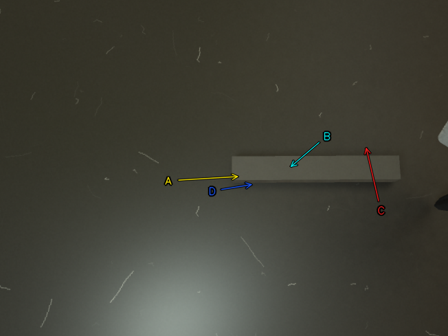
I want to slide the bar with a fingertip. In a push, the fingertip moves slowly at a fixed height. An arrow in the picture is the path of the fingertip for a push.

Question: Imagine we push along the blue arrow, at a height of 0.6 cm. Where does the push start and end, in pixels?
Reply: From (221, 189) to (251, 184)

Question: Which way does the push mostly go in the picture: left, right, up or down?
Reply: right

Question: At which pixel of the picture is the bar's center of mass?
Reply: (314, 169)

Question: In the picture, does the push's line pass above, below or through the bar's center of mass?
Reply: Through it

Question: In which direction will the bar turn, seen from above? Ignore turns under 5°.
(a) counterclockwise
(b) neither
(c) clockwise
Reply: b
